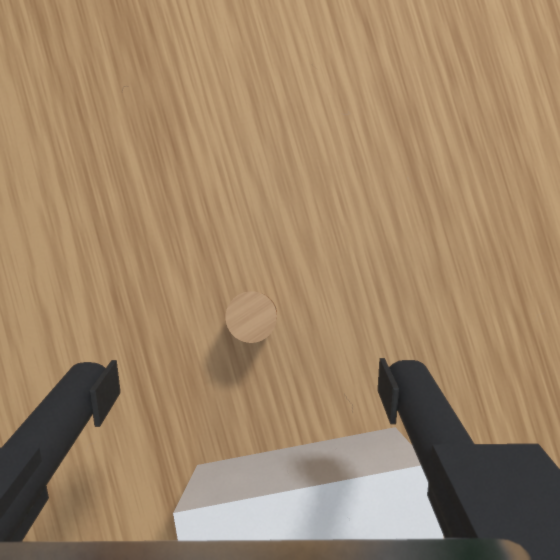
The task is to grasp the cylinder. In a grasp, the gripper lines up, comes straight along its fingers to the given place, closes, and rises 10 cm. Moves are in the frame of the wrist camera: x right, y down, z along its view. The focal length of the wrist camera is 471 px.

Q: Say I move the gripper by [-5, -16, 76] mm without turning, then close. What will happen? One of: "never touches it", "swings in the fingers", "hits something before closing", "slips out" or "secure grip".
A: secure grip

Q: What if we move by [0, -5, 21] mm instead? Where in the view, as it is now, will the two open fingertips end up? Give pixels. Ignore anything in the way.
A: [138, 351] and [366, 349]

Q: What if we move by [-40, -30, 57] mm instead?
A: [71, 282] and [259, 280]

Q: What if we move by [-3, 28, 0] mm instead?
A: [110, 464] and [369, 462]

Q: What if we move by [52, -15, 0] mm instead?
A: [282, 329] and [541, 327]

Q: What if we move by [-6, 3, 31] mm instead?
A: [130, 368] and [345, 367]

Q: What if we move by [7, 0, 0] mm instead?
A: [142, 376] and [401, 374]
